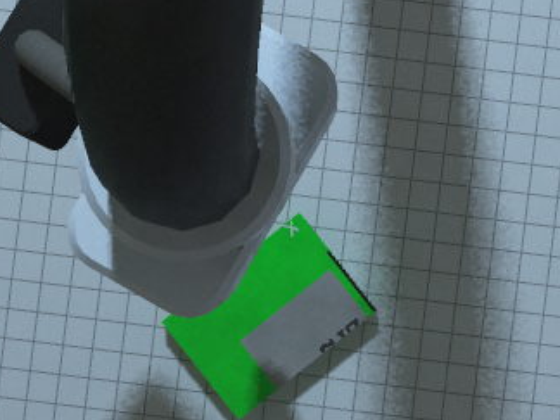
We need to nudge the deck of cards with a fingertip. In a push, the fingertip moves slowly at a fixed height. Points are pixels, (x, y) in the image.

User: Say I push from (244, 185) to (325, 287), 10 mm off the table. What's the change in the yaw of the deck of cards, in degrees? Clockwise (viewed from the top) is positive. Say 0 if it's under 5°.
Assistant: 38
